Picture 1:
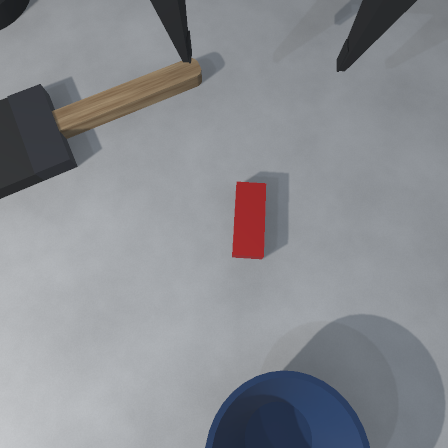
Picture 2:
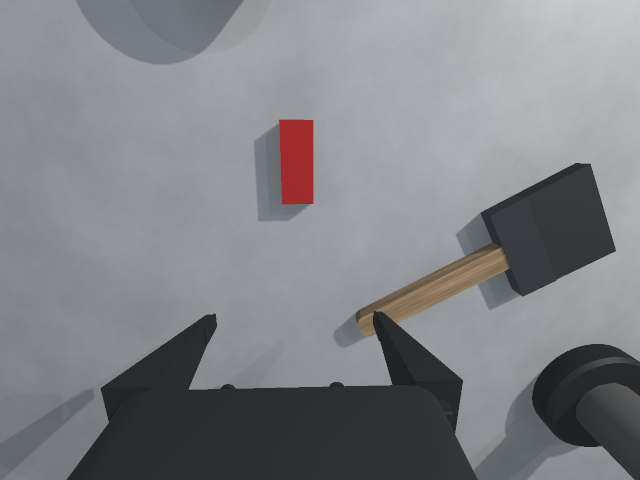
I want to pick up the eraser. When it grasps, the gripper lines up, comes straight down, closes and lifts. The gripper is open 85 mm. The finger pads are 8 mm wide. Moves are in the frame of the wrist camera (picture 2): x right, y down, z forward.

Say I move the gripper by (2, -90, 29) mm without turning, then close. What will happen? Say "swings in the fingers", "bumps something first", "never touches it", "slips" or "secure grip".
never touches it

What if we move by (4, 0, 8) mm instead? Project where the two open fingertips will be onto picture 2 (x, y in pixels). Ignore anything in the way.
(229, 316) and (378, 313)

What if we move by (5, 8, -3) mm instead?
(223, 336) and (382, 333)

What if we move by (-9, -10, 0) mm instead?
(200, 301) and (357, 298)

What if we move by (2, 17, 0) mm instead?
(220, 350) and (376, 347)

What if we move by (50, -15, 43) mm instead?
(311, 282) and (434, 280)

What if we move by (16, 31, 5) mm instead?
(248, 372) and (400, 369)

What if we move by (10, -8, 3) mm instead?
(236, 304) and (390, 301)
